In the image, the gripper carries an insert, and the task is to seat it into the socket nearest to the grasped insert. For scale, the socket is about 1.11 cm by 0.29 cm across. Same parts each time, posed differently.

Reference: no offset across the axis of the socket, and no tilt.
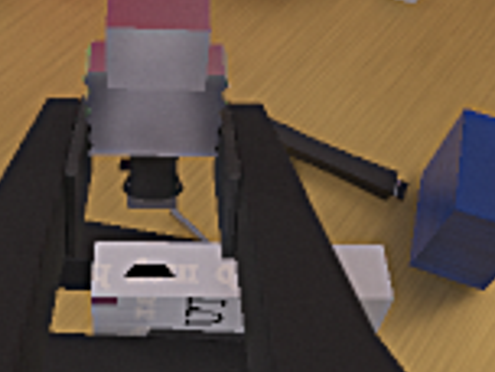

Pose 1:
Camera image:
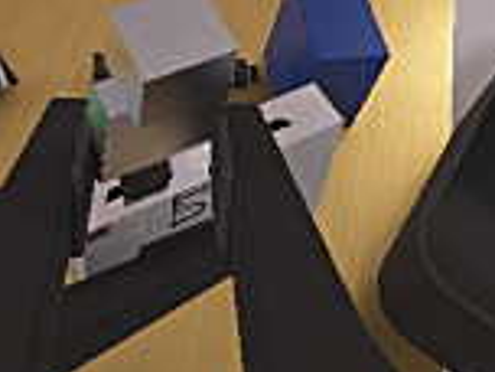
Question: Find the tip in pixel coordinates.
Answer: [143, 194]
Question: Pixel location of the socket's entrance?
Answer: [126, 188]
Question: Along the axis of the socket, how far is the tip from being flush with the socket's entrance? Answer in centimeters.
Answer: 0.94 cm

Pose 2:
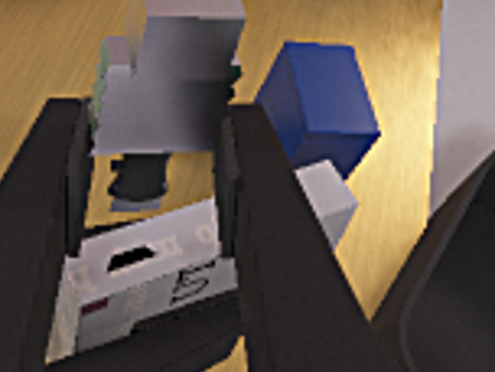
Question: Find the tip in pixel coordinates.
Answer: [133, 207]
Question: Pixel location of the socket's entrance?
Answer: [130, 257]
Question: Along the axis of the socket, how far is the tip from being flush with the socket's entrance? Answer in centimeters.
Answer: 0.93 cm
